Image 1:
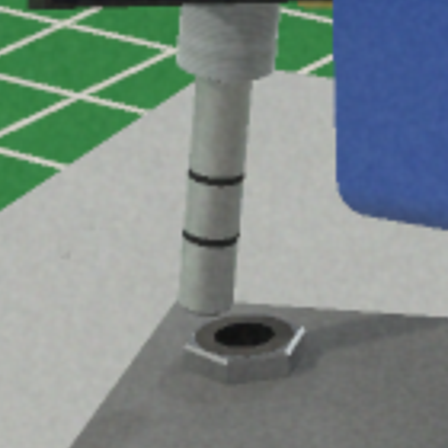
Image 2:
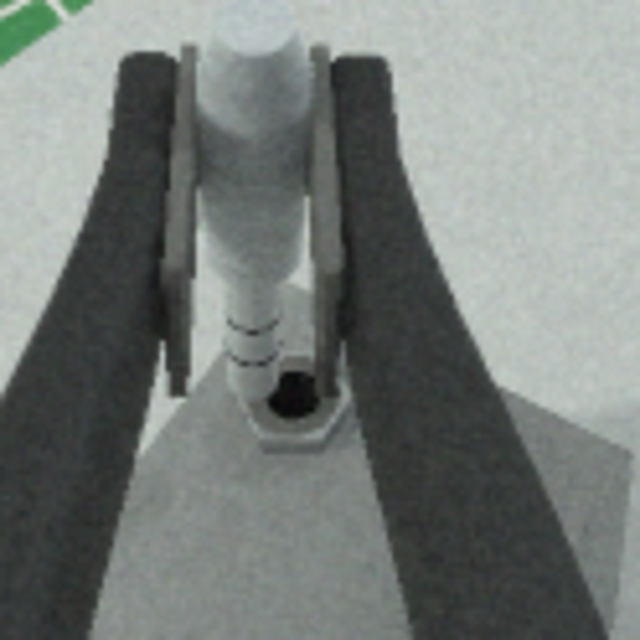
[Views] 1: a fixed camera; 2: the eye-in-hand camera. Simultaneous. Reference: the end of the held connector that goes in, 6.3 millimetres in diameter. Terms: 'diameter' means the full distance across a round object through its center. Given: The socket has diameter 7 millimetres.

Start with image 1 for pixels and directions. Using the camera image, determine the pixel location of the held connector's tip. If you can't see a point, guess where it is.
(204, 308)

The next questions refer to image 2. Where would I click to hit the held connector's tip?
(252, 380)

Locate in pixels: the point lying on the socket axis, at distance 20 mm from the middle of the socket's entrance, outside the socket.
(275, 306)

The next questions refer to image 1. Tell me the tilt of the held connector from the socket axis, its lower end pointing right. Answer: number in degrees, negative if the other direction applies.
-8

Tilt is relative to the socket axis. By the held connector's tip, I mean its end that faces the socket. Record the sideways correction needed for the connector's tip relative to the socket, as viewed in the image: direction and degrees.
Right, 8°

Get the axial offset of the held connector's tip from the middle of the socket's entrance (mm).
4 mm

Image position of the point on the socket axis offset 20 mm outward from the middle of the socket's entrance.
(235, 174)

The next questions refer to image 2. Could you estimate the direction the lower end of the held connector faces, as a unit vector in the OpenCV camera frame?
[-0.03, 0.59, 0.80]

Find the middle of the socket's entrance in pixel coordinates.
(293, 395)

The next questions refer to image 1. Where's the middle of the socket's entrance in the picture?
(244, 335)

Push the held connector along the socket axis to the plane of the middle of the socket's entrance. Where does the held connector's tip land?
(206, 342)

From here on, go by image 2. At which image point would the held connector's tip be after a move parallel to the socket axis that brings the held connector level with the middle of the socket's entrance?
(256, 398)

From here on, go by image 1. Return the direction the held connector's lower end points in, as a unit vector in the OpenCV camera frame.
[-0.10, 0.93, 0.36]

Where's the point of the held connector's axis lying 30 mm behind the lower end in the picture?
(225, 63)

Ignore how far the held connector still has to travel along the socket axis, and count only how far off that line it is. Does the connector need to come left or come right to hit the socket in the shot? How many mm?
Right, 4 mm
